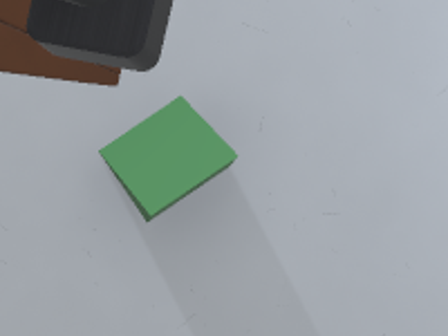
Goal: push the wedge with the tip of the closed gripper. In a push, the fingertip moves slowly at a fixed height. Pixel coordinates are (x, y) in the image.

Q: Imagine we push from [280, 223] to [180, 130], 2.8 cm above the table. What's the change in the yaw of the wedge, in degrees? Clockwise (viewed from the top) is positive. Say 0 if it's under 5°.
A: -50
